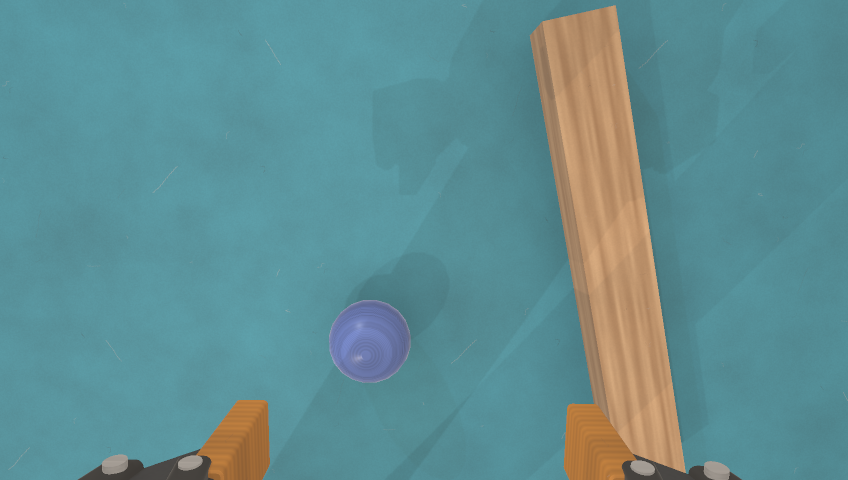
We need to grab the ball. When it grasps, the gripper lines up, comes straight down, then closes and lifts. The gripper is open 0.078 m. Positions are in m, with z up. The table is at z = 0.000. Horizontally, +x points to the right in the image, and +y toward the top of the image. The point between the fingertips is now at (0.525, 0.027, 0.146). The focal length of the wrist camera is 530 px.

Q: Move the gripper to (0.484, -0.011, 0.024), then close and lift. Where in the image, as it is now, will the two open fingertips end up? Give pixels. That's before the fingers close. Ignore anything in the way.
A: (259, 379) and (415, 381)

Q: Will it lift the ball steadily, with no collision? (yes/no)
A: no
